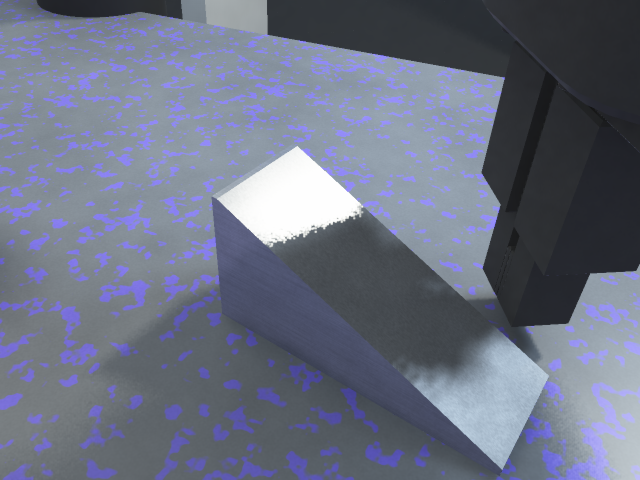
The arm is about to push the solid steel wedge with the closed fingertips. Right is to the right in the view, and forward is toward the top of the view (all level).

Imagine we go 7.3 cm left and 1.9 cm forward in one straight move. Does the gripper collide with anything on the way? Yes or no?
Yes
